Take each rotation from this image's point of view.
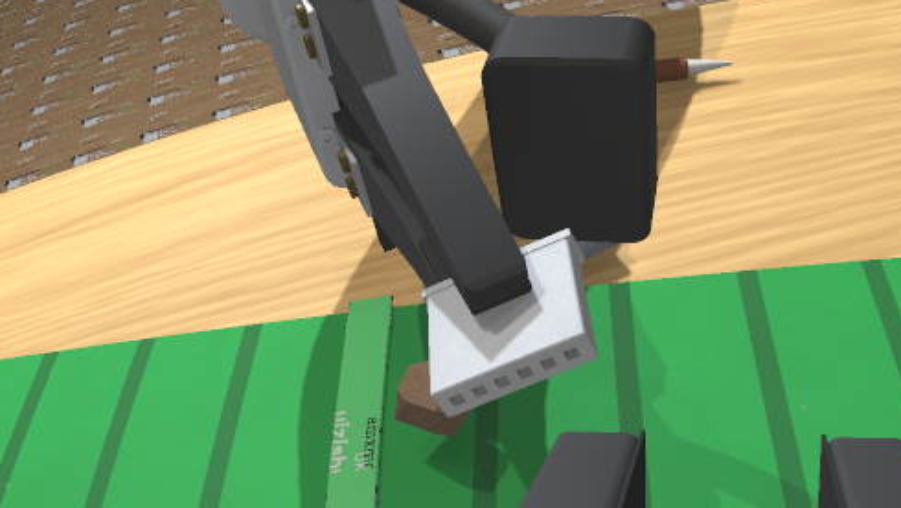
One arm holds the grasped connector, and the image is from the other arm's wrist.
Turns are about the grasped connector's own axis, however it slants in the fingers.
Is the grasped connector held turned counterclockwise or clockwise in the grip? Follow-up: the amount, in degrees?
16° counterclockwise
